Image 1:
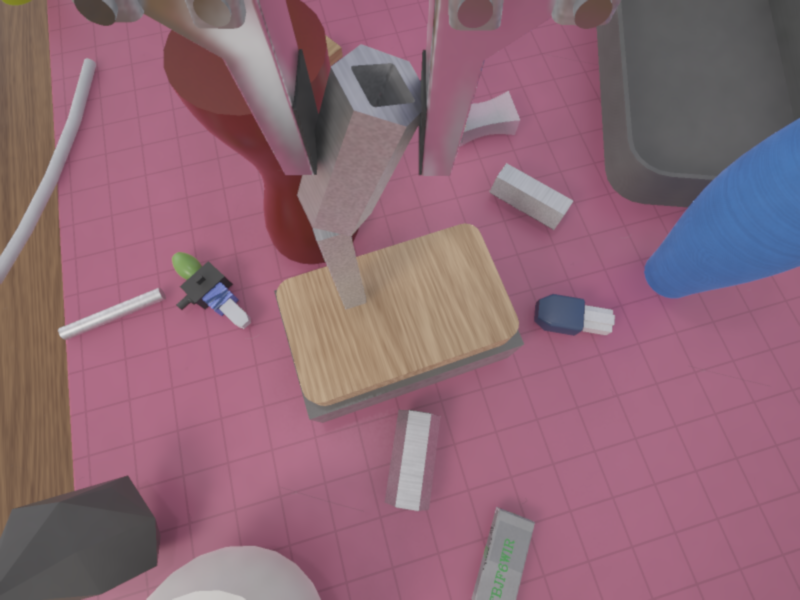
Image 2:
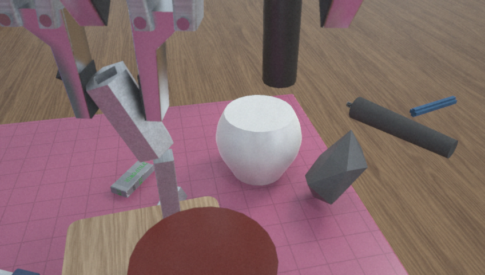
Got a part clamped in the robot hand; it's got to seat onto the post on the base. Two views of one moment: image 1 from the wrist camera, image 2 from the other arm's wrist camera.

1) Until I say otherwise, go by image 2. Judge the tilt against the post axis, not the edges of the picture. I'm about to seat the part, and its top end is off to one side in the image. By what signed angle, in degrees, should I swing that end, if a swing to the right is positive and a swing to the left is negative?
21°
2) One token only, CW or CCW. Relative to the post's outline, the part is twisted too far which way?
CCW
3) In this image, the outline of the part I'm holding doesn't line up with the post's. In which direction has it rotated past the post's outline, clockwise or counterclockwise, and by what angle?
Counterclockwise, 8°.
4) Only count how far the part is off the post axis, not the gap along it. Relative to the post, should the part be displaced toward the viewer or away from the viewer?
Away from the viewer
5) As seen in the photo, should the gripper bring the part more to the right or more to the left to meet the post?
It should bring it more to the right.
